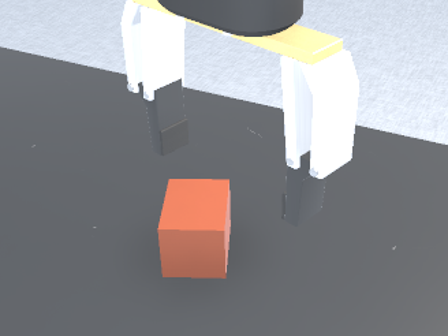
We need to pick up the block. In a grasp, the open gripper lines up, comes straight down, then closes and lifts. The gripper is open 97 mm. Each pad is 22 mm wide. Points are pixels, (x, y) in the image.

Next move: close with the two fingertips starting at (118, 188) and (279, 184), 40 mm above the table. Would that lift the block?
No
